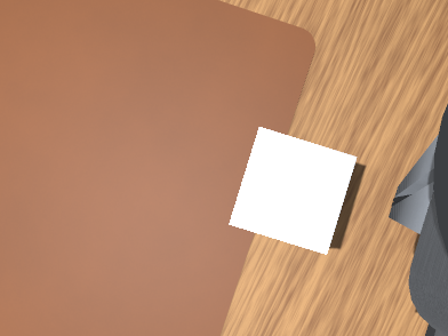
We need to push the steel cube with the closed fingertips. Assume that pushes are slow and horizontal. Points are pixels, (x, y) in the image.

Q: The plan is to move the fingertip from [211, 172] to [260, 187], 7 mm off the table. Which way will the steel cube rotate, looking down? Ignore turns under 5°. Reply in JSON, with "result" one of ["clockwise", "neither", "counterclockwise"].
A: {"result": "neither"}
